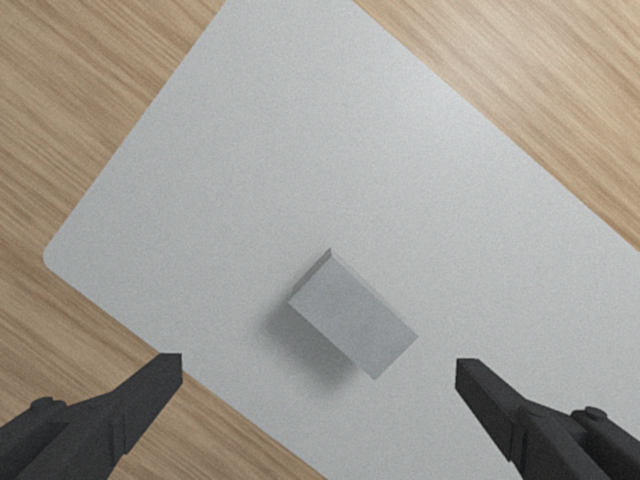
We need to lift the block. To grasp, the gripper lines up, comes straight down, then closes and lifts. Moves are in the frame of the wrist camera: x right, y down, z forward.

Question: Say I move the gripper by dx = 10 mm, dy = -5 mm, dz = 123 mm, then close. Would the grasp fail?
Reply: No
